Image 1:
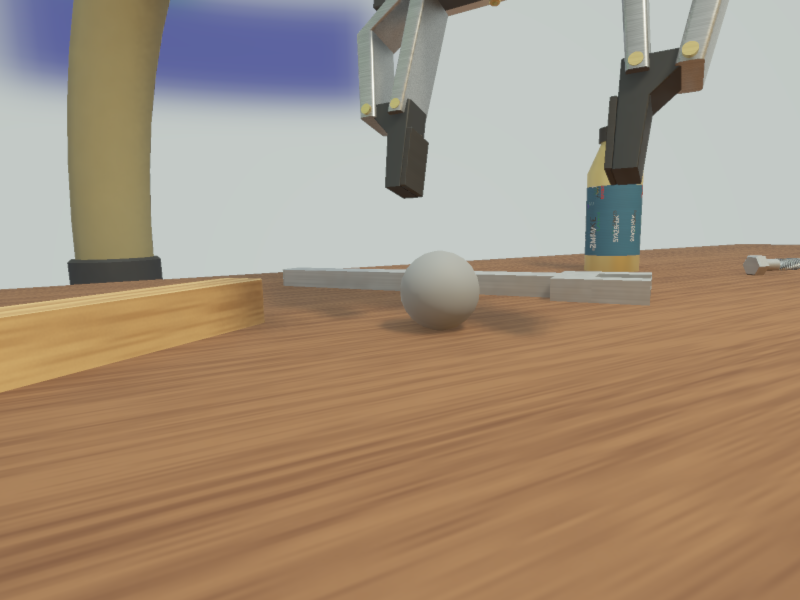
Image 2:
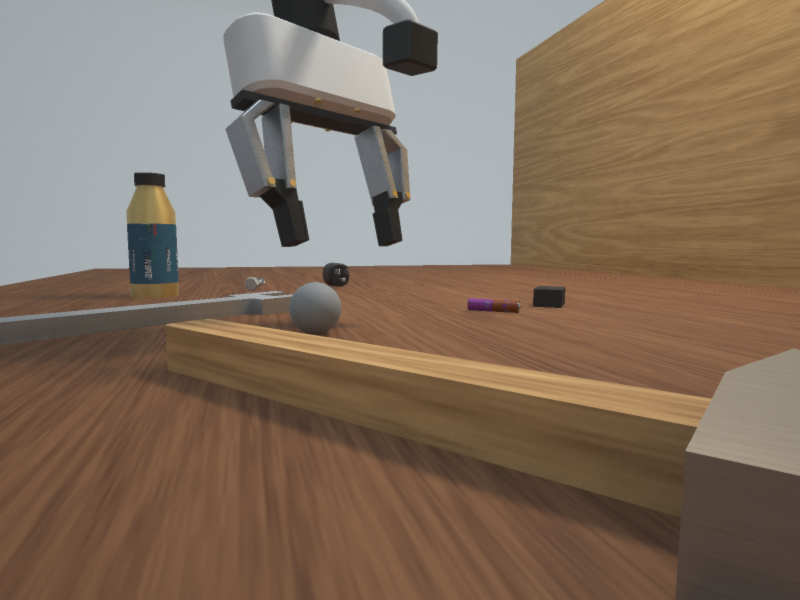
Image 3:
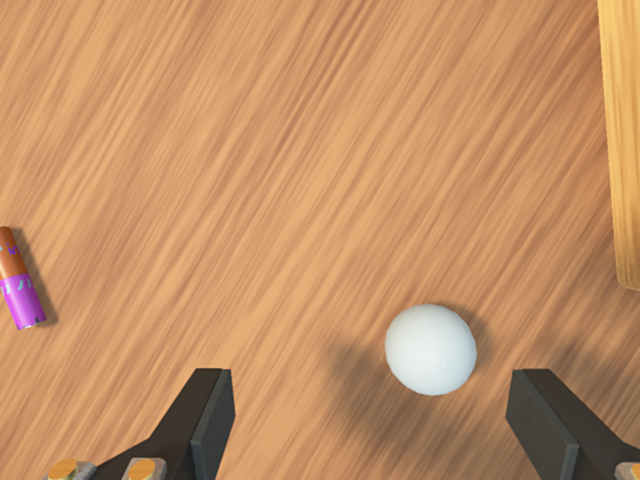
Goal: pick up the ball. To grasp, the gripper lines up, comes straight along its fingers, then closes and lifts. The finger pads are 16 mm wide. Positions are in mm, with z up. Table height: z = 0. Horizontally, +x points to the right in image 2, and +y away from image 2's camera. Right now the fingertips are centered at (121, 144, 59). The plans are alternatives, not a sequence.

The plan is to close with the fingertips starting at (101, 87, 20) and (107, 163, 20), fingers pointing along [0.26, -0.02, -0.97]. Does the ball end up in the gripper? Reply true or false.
true

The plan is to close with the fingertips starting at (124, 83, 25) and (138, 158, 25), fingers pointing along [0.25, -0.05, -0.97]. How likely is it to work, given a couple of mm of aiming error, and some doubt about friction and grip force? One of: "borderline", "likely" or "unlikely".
unlikely

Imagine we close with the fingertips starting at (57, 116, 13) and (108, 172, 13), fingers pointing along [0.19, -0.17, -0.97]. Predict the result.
The fingers miss it, and close on air.

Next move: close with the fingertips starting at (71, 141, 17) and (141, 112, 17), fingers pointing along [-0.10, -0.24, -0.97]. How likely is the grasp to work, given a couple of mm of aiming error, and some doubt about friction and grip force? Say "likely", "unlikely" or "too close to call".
likely

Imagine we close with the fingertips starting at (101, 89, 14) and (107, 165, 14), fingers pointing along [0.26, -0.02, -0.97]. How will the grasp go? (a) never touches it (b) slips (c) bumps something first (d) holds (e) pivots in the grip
d

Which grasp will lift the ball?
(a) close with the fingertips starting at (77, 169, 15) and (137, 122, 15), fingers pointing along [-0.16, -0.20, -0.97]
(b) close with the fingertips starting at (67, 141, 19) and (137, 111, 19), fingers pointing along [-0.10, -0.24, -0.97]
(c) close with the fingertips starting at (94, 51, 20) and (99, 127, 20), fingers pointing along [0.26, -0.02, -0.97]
(b)
